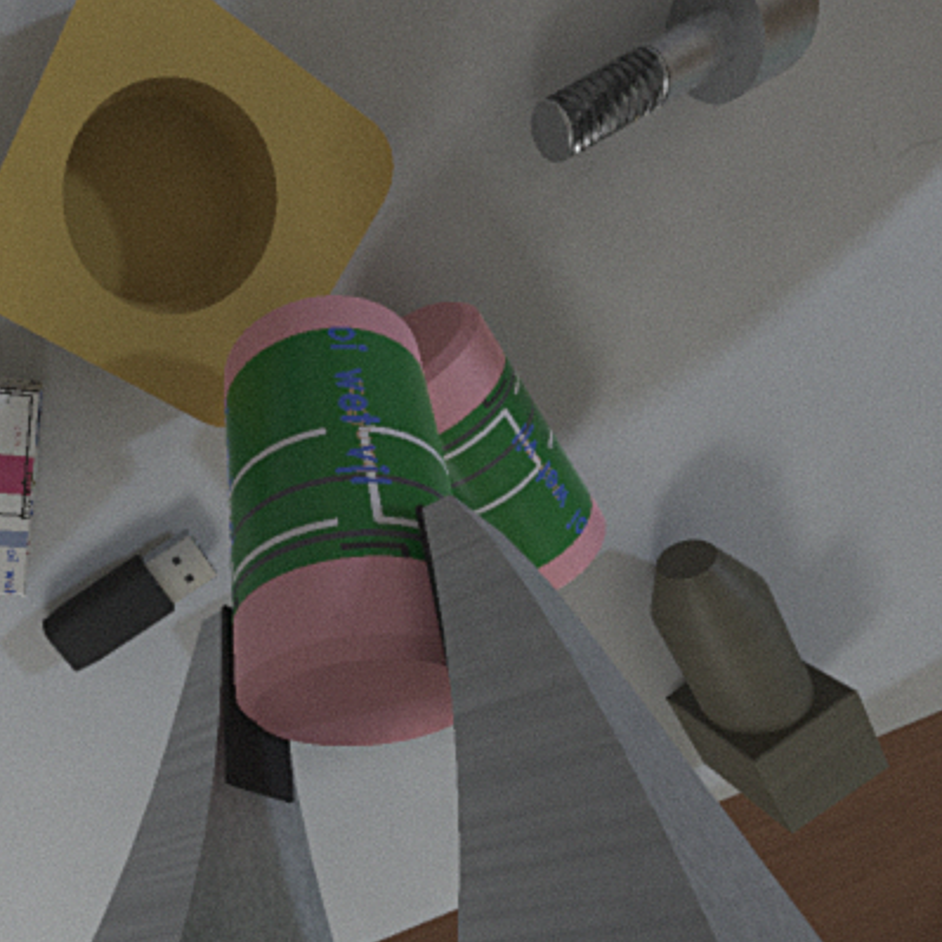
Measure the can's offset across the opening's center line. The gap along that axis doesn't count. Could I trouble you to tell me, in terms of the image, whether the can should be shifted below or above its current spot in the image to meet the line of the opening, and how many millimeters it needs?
Above, 24.9 mm
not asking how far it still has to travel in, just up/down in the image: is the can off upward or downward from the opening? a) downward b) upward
a
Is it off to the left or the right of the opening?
right
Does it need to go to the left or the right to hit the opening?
left
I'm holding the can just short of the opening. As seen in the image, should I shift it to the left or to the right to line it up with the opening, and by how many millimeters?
To the left, 22.0 mm
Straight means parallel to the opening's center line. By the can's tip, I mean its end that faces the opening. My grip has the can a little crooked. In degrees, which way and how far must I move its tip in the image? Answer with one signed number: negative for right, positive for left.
9°
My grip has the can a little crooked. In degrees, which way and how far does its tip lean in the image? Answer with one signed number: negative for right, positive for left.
-9°
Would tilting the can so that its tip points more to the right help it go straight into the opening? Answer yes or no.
no
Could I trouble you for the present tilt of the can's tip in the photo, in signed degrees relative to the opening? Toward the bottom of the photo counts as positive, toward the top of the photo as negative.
-33°
